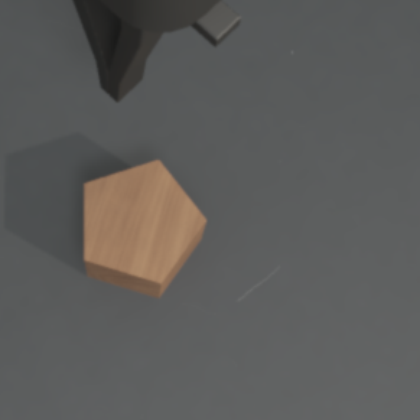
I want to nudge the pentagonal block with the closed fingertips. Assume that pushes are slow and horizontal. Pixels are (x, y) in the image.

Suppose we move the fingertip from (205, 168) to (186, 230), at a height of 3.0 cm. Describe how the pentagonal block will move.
It slides, and turns clockwise by about 25° (seen from above).
